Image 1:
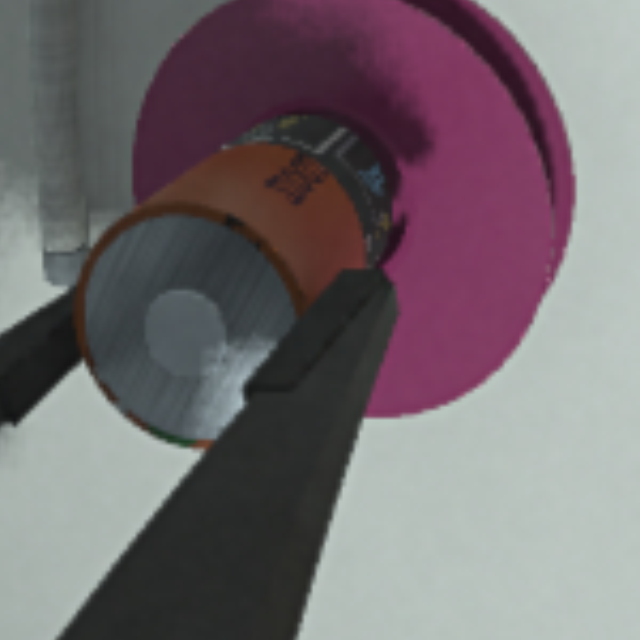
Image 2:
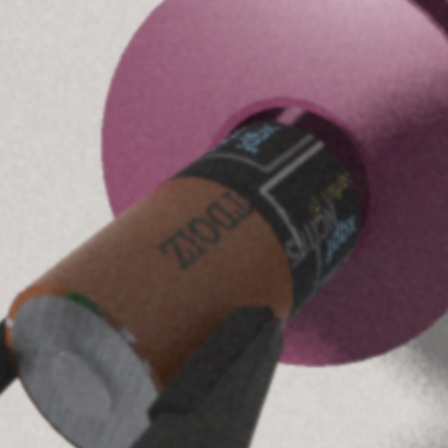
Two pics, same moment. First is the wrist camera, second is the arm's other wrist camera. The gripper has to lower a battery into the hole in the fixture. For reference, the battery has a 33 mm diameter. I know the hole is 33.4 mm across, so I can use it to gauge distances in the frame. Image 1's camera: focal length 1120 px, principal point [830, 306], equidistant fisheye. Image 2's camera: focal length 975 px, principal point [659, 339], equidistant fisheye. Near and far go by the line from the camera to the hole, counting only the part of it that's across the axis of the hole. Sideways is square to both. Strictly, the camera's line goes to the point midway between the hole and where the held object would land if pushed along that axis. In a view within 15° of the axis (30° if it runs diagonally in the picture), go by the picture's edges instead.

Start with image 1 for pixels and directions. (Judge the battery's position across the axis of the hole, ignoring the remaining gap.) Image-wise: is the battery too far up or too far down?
Too far up
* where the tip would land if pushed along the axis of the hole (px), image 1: [313, 196]
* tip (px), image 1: [302, 207]
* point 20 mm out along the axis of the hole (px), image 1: [272, 244]
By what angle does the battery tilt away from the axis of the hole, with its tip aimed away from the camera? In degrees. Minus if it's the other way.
13
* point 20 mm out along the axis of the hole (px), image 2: [249, 226]
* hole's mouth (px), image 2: [288, 190]
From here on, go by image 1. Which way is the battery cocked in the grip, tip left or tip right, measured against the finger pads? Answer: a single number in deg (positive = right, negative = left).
-12
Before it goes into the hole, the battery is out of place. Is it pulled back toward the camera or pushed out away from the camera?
Pushed out
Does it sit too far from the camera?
Yes.
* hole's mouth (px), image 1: [320, 199]
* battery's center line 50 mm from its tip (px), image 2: [126, 343]
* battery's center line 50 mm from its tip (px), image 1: [214, 302]
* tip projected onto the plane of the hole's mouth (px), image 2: [294, 193]
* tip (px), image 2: [285, 201]
